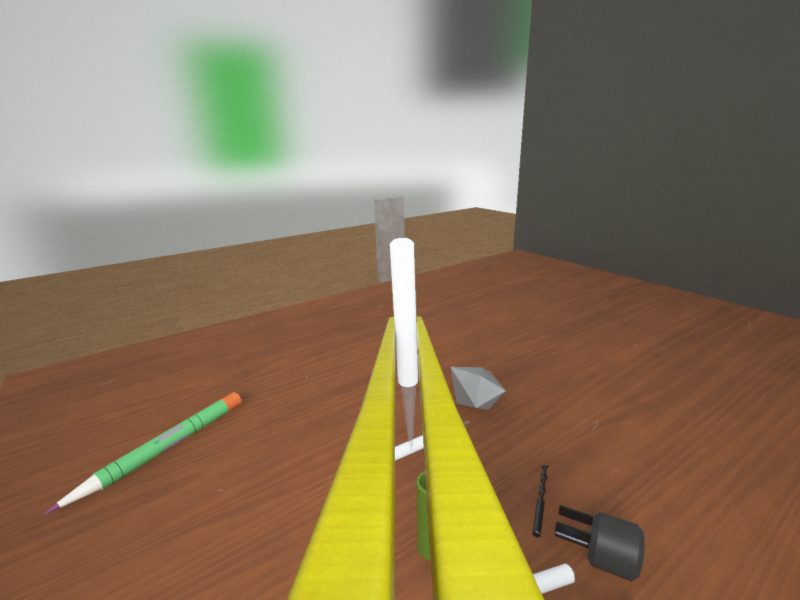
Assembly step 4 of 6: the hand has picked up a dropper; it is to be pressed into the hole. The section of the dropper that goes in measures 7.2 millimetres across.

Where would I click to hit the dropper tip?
(411, 449)
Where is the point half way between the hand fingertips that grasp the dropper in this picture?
(405, 322)
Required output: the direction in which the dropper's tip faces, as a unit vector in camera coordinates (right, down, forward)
[0.04, 0.88, 0.47]
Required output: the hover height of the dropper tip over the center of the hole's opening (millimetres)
30.1
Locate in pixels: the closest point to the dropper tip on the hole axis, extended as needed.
(432, 436)
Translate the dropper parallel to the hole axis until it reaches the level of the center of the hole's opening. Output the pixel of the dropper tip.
(411, 494)
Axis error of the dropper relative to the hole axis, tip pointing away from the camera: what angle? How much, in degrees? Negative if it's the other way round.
7
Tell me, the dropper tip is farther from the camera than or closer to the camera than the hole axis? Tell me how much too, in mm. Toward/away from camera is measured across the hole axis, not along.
9.5 mm closer
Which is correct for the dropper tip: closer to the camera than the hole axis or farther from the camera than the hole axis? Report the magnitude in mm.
9.5 mm closer
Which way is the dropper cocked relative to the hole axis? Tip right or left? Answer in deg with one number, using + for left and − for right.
-1
